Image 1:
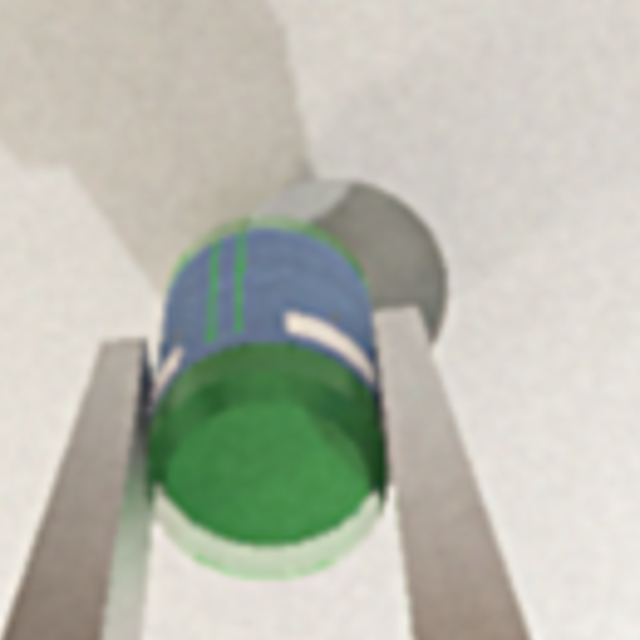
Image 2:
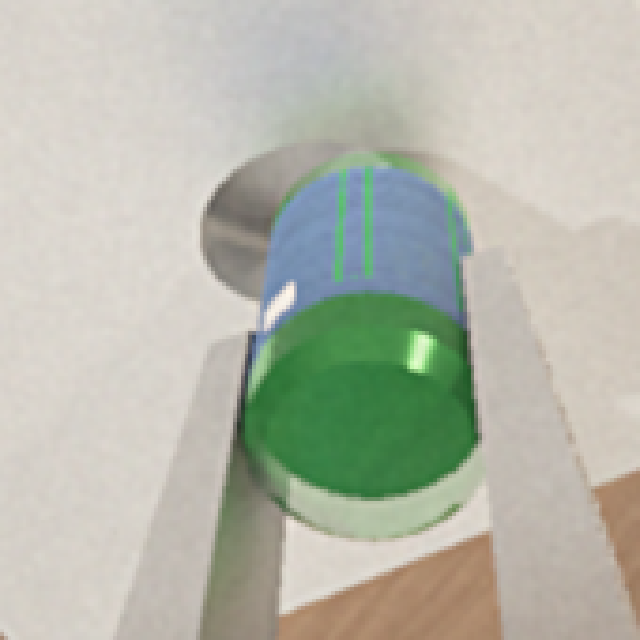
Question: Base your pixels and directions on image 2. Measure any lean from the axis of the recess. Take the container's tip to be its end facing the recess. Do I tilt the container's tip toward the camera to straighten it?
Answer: Yes.
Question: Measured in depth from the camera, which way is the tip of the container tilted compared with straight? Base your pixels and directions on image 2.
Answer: Away from the camera
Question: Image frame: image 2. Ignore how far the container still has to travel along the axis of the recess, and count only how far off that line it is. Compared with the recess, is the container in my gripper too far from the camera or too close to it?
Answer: It's too close to the camera.
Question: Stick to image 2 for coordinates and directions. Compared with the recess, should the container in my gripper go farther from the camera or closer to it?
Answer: It should go farther from the camera.
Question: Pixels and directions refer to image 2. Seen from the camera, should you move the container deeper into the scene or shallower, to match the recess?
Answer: Deeper
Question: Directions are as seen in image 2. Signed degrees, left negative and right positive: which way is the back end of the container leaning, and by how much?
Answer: -8°
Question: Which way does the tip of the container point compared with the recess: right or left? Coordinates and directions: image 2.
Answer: Right
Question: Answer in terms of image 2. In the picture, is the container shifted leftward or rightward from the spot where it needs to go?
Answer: It's shifted rightward.
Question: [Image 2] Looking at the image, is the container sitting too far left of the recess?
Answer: No
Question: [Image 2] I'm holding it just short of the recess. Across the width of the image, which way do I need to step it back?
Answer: To the left.
